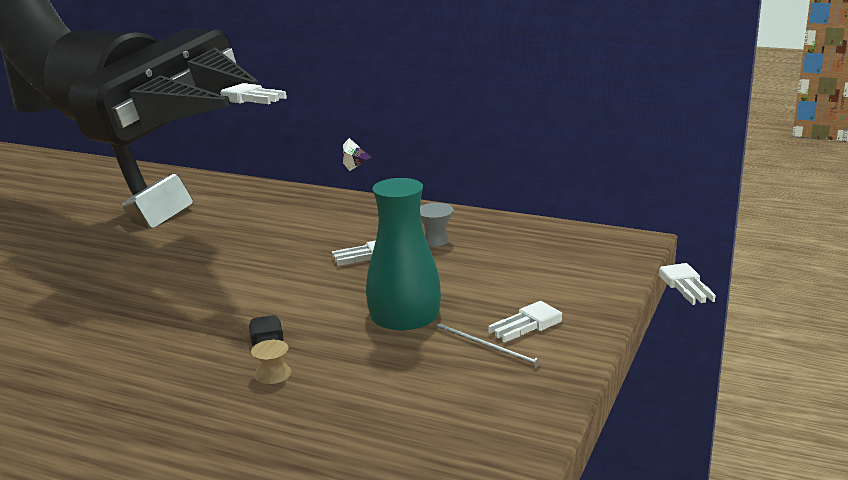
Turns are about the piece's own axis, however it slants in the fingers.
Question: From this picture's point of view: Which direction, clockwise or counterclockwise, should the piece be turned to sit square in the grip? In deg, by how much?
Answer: counterclockwise, 10 degrees

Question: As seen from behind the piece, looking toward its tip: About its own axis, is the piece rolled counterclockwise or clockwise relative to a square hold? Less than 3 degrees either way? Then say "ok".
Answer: counterclockwise

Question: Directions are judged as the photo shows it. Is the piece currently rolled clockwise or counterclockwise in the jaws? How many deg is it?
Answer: clockwise, 10 degrees
